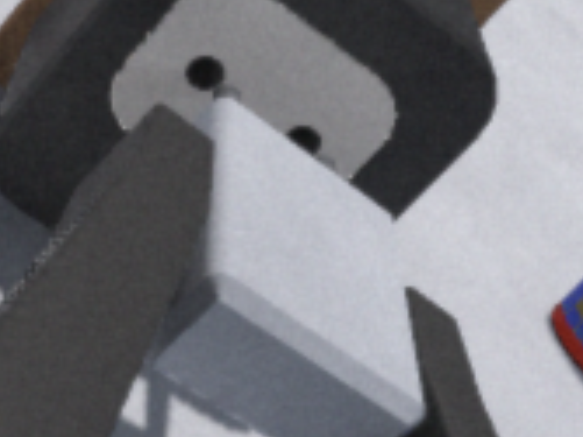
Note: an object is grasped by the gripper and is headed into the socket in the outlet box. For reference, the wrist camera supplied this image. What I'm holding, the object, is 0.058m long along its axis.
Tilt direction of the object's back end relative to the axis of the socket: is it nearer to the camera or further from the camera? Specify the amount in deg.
2° further
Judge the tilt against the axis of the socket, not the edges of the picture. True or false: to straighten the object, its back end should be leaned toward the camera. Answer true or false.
true
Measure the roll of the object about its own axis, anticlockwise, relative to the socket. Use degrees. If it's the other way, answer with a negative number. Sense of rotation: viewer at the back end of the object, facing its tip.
-2
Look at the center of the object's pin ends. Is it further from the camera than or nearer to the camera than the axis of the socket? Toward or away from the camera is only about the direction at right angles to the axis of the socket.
Further
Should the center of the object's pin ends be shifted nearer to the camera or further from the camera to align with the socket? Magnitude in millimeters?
2.4 mm nearer
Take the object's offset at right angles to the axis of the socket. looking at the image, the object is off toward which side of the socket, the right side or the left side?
the right side
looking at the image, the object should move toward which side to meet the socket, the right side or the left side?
the left side
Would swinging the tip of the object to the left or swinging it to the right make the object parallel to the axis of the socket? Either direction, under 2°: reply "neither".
neither
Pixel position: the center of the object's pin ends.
(274, 131)
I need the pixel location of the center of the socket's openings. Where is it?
(254, 108)
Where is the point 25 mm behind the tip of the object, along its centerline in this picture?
(278, 226)
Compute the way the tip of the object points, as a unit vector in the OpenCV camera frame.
[-0.08, -0.46, 0.89]
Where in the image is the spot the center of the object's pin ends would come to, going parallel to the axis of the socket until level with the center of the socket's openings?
(274, 122)
